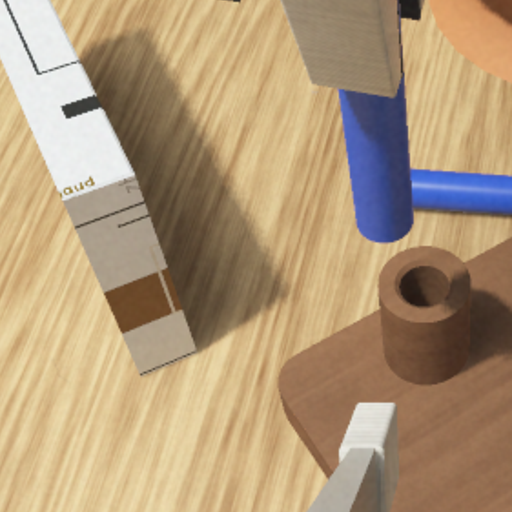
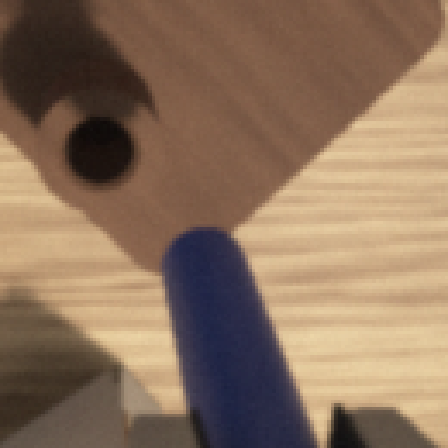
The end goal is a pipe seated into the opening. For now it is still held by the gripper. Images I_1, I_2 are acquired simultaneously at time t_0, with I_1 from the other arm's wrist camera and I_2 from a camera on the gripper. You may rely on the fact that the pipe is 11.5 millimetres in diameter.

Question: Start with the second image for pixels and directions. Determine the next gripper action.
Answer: Move the pipe 13.1 mm left and 6.4 mm to the near side. Then guide it straight in.
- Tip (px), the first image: x=385, y=220
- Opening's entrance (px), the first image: x=424, y=283
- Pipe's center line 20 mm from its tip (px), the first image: x=378, y=156
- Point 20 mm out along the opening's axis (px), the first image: x=422, y=232
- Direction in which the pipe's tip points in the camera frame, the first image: [-0.05, 0.56, 0.83]
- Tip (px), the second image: x=203, y=267
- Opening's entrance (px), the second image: x=99, y=152
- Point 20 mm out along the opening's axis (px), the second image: x=99, y=187
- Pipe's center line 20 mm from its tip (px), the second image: x=223, y=333
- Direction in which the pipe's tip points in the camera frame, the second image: [0.05, -0.32, 0.95]
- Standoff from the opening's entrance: 41.4 mm
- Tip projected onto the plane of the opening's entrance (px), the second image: x=180, y=176
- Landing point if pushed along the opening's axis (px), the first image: x=393, y=329

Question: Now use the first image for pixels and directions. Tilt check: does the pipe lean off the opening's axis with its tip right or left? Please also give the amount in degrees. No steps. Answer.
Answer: Right, 1°

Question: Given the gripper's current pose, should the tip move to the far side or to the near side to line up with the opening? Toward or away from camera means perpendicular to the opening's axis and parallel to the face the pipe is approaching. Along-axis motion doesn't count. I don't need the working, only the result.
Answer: Far side

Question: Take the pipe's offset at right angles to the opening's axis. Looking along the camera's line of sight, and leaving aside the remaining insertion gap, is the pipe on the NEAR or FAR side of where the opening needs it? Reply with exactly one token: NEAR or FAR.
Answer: NEAR
